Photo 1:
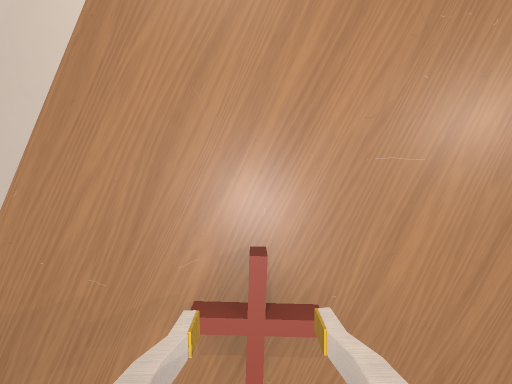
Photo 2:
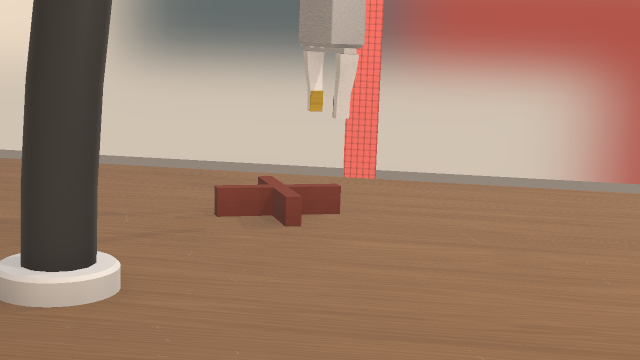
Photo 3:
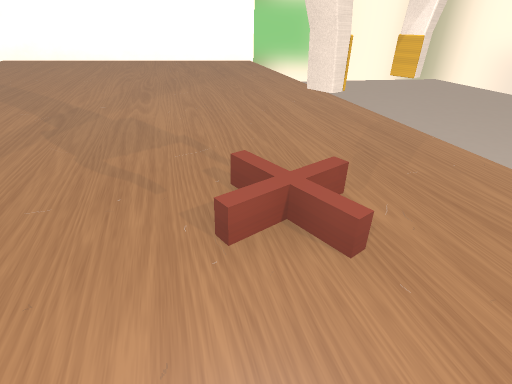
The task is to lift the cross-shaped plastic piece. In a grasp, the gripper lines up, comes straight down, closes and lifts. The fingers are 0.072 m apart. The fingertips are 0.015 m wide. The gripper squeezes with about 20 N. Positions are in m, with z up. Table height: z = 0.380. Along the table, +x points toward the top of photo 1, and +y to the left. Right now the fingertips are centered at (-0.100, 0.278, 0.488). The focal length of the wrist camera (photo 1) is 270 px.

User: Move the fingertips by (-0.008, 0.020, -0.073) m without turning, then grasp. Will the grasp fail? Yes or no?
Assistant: Yes

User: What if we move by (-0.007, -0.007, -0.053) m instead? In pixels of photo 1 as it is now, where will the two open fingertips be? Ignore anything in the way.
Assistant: (221, 292) and (308, 291)

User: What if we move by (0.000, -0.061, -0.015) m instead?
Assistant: (293, 308) and (399, 306)

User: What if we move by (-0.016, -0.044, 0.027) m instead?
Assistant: (273, 379) and (408, 377)
